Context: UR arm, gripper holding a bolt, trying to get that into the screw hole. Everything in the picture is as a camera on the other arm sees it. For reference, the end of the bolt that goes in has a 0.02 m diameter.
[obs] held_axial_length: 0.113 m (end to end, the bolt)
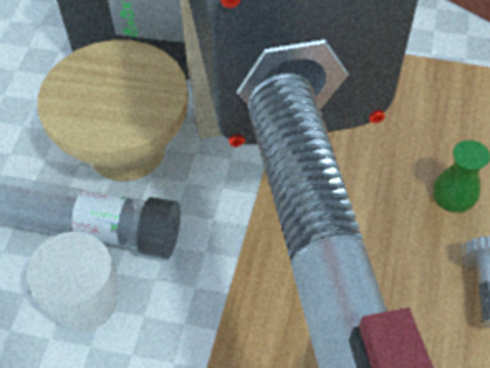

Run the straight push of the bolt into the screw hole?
Not yet. Move the bolt 5 mm right and 2 mm away from the camera. Then slide it straight in.

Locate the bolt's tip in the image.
[279, 96]

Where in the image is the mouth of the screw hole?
[293, 84]

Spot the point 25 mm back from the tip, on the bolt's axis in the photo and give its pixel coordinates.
[299, 162]

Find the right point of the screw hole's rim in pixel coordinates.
[325, 73]

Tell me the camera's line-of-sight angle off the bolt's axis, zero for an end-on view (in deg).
48

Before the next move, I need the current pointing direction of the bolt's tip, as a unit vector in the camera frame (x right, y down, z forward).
[-0.20, -0.85, 0.50]

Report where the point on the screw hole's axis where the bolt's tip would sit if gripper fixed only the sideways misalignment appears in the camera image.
[296, 94]

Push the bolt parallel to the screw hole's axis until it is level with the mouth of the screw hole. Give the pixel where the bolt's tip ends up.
[276, 86]
